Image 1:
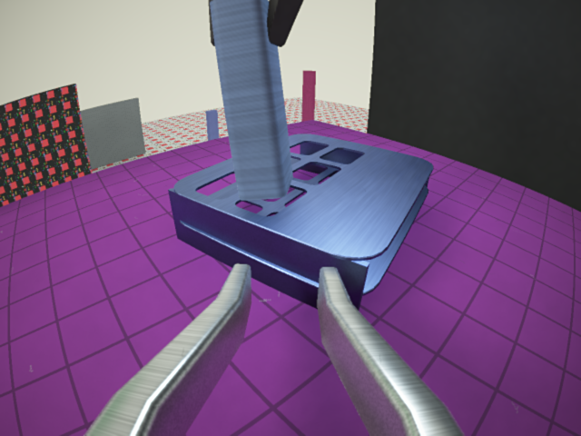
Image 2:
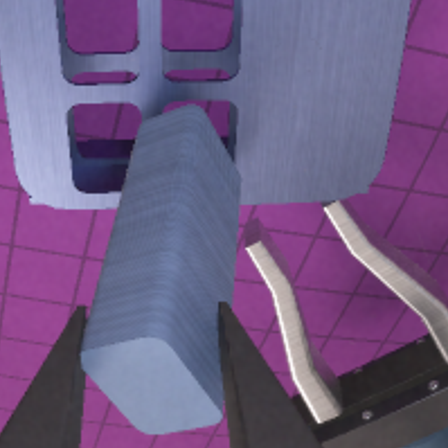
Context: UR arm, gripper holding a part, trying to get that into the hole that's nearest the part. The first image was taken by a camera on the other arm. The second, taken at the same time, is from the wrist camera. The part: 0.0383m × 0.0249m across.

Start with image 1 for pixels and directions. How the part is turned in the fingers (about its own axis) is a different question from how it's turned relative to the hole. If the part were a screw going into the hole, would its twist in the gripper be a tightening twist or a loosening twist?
It would be a loosening twist of 27 degrees.
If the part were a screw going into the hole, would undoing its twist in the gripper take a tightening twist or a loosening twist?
It would take a tightening twist of 27 degrees.
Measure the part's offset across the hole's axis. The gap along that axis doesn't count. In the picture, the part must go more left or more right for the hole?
More right
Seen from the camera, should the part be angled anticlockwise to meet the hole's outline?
No
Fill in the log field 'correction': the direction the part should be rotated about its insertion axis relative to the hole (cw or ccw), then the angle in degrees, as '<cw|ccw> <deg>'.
cw 27
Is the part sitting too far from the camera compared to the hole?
Yes
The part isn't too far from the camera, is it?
Yes, it is.
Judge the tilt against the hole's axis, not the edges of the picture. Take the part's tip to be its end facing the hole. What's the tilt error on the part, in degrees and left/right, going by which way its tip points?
7° right
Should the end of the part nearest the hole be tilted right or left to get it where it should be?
left
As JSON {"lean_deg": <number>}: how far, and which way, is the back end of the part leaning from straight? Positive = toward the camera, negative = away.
{"lean_deg": -6}
